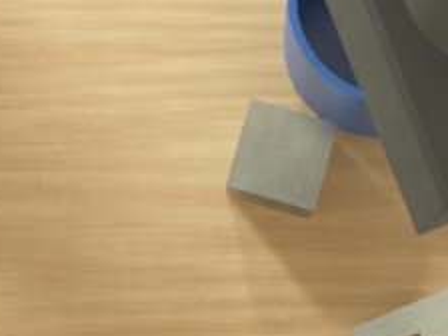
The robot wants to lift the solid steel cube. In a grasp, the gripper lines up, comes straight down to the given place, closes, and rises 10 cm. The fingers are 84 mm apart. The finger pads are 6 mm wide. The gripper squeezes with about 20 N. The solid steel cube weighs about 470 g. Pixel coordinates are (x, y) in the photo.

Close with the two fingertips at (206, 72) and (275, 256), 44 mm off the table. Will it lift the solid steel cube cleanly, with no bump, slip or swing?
No.
